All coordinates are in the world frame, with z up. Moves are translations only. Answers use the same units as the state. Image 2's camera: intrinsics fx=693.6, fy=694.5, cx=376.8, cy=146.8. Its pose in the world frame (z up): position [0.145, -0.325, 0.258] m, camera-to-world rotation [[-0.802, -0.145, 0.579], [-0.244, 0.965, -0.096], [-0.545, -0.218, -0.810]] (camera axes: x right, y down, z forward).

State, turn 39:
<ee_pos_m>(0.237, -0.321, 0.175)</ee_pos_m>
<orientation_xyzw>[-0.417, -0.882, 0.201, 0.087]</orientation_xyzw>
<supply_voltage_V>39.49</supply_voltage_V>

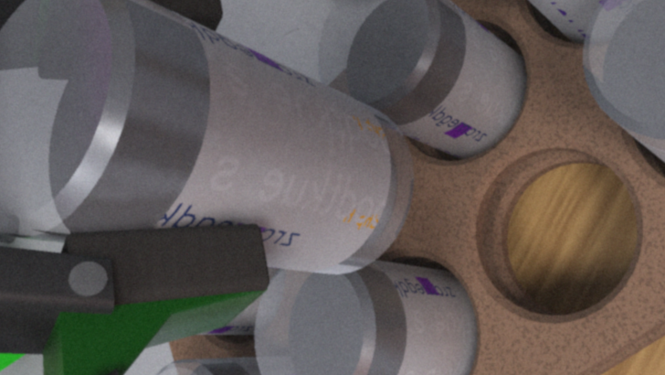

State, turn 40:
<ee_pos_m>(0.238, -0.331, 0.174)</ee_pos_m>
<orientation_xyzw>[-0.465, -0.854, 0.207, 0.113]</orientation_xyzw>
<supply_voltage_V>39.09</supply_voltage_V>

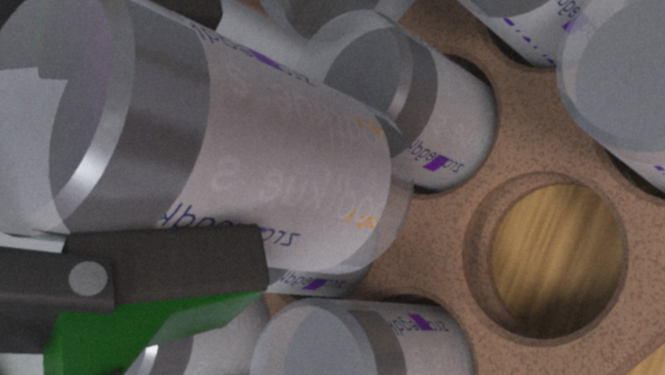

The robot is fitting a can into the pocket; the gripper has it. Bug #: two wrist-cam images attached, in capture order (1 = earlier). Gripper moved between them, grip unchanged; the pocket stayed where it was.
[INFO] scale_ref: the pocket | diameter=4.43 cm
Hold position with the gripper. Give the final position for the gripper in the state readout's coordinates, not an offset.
(0.238, -0.331, 0.174)

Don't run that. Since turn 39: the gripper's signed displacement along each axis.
(0.001, -0.010, -0.001)

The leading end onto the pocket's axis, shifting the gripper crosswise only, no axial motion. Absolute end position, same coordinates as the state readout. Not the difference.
(0.212, -0.328, 0.174)

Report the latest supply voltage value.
39.09 V
